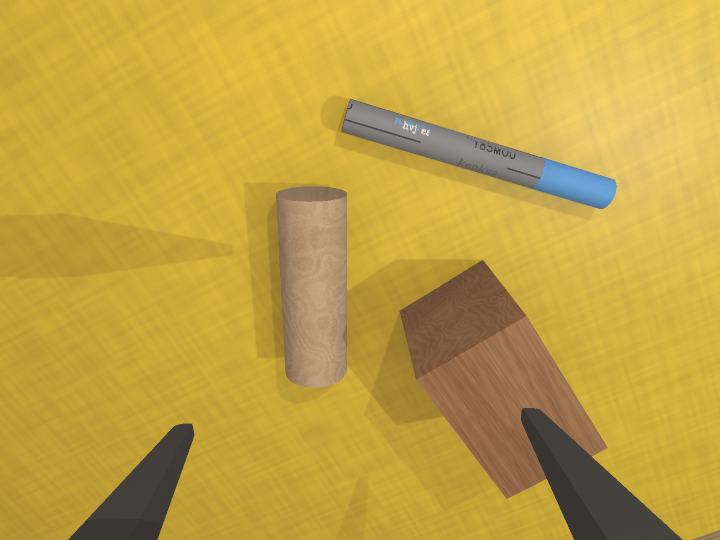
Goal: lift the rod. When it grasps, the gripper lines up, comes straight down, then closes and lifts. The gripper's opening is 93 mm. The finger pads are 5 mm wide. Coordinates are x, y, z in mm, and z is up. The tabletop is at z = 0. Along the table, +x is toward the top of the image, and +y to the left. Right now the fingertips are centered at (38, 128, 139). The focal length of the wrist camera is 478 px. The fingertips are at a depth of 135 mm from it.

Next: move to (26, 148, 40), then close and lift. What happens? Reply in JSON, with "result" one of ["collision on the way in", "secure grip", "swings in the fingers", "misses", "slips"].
{"result": "misses"}

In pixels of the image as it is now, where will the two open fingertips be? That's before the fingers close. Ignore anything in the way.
(213, 310) and (406, 302)
